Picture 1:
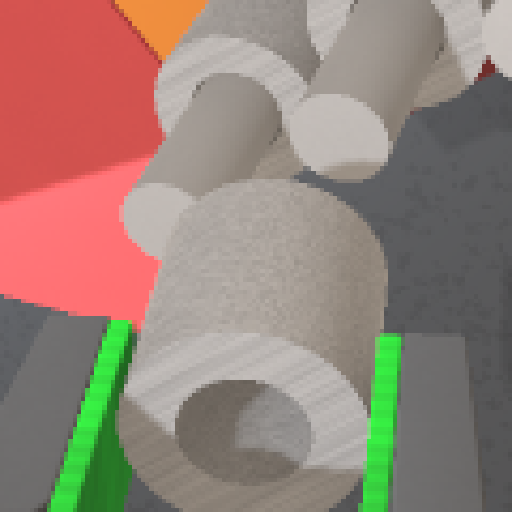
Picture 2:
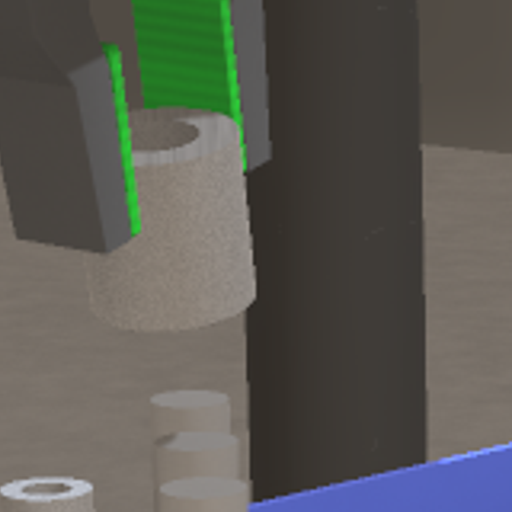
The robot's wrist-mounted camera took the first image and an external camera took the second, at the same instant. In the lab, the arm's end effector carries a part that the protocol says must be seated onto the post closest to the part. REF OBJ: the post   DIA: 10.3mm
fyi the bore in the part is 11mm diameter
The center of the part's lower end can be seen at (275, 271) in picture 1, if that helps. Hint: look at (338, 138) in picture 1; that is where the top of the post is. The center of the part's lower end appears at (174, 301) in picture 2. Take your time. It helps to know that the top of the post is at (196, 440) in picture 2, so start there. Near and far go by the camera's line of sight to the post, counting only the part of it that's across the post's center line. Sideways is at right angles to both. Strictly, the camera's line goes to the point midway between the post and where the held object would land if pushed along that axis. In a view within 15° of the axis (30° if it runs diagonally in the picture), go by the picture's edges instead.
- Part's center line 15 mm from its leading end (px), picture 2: (160, 188)
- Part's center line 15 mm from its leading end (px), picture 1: (254, 377)
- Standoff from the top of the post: 17.5 mm
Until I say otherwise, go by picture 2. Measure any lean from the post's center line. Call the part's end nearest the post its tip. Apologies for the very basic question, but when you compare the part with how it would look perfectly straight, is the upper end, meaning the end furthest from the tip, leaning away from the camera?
No
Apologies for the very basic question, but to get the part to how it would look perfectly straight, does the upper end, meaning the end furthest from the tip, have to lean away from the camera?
Yes
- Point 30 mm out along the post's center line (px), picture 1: (236, 334)
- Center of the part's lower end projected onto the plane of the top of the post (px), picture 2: (178, 436)
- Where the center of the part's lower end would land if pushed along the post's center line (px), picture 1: (331, 164)
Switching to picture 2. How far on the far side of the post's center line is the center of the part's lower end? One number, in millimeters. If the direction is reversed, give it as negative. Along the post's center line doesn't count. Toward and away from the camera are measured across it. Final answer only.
2.5
